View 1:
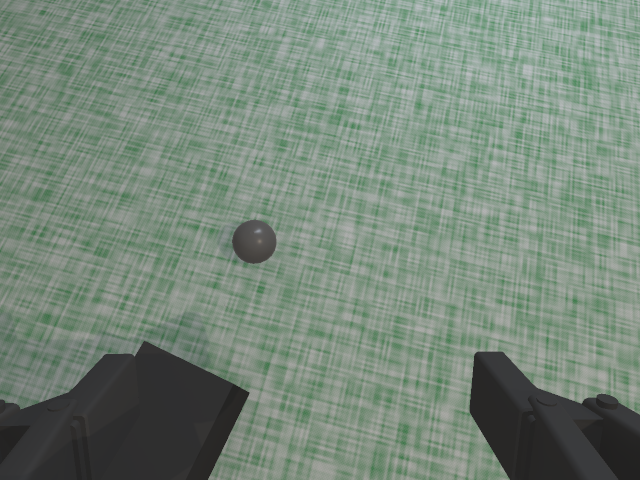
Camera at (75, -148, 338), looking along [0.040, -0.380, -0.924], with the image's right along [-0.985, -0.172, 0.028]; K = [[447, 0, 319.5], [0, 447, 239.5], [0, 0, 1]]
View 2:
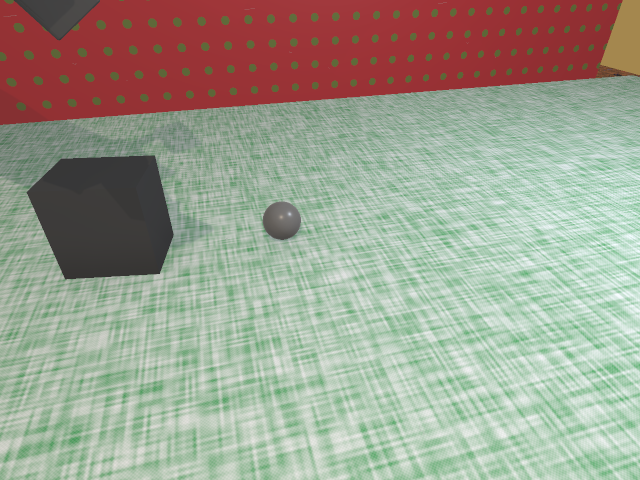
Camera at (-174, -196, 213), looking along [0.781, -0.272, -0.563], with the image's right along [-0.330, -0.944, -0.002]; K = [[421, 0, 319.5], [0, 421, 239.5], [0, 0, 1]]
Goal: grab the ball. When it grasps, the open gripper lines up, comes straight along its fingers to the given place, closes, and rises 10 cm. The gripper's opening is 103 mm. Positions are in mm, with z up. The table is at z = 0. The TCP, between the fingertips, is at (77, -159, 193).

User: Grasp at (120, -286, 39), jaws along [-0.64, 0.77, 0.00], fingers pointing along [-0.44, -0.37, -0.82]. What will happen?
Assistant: The fingers miss it, and close on air.
